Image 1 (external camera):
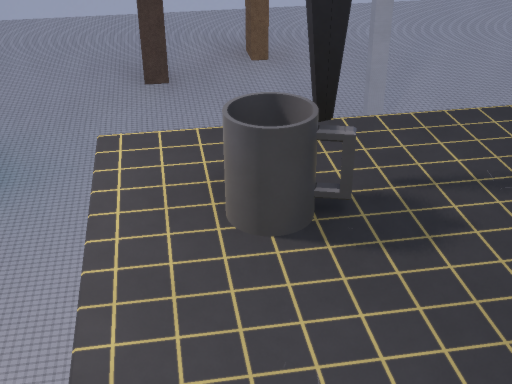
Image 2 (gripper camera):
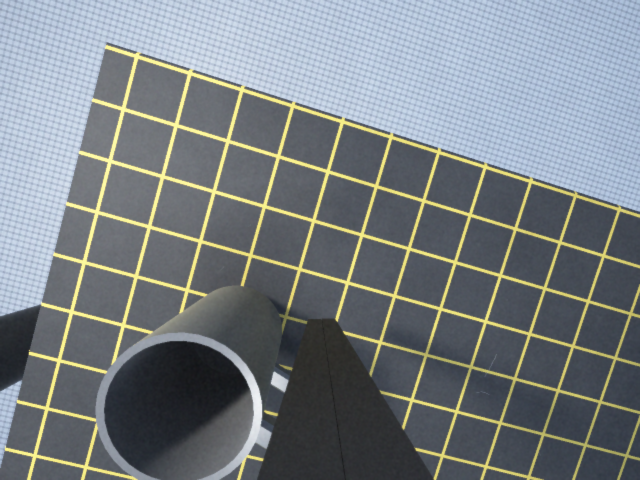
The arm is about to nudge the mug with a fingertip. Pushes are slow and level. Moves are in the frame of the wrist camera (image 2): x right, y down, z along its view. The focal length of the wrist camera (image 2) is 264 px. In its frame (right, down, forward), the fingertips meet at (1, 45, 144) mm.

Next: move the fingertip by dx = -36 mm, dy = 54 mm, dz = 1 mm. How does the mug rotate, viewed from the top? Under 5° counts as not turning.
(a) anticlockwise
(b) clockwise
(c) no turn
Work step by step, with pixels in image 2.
The push goes from (321, 323) to (255, 420).
In image 2, it goes mostly down.
The center of mass is at (227, 361). Projected to the push's height, it's at (217, 378).
The push's line passes right of the center of mass.
Pushing down, right of the center of mass, turns it clockwise.
Answer: b
